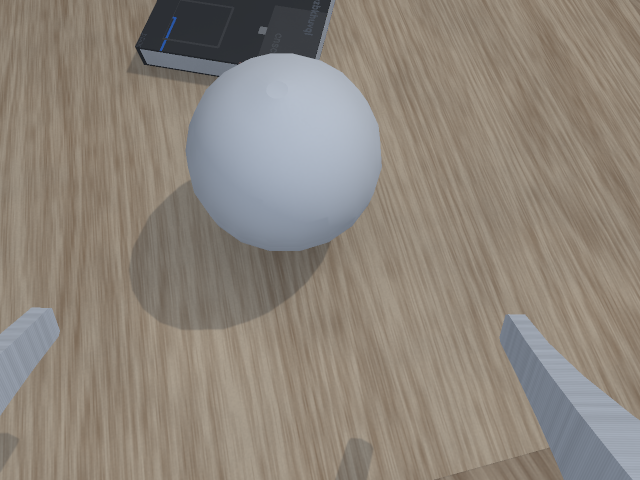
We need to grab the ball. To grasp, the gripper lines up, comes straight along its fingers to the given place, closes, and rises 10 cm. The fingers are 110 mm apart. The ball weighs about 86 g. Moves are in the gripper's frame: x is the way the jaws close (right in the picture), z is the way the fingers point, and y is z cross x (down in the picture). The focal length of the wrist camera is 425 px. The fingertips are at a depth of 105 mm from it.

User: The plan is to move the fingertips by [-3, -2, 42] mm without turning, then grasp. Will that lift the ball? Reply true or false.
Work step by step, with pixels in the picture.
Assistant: Open fingertips: [115, 234] and [447, 239]
Their height above the table: 27 mm
Way in: clear.
The fingers overlap it by 10 mm from their tips.
They only catch its edge, so the first finger pushes it aside.
Answer: false
